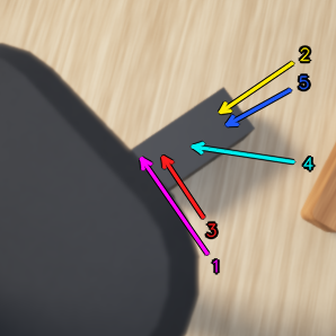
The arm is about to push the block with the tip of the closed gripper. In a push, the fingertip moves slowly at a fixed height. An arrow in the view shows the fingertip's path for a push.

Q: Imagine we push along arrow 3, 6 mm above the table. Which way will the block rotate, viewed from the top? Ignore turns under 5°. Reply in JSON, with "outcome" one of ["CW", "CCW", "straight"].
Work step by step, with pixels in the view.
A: The push goes from [203, 217] to [163, 157].
In the view, it goes mostly up.
The center of mass is at [189, 145].
The push's line passes left of the center of mass.
Pushing up, left of the center of mass, turns it clockwise.
Answer: {"outcome": "CW"}
